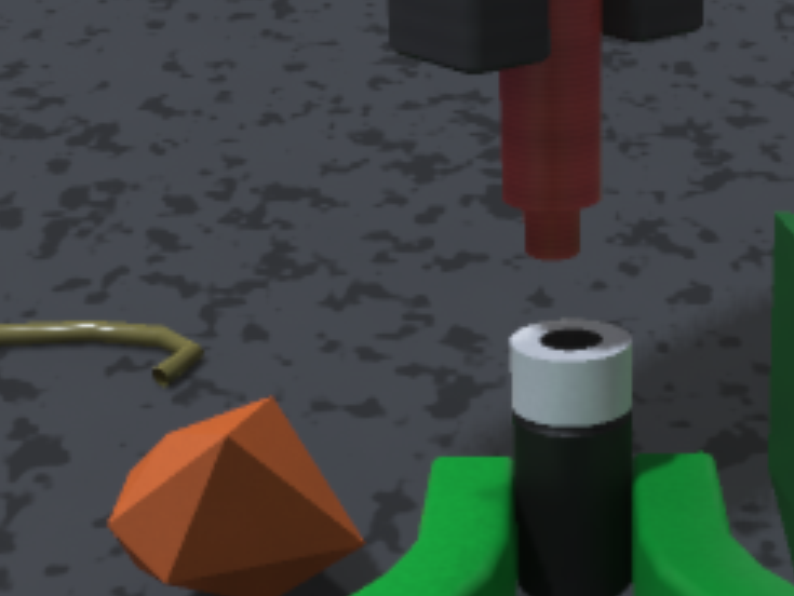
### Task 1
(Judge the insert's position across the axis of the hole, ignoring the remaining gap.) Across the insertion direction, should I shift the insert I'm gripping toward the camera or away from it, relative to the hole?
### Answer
I should shift it toward the camera.
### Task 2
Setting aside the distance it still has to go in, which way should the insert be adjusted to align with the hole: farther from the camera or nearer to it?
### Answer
Nearer
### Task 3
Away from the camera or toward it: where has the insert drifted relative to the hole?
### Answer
Away from it
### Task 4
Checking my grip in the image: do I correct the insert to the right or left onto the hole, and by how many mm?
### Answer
Right, 1 mm
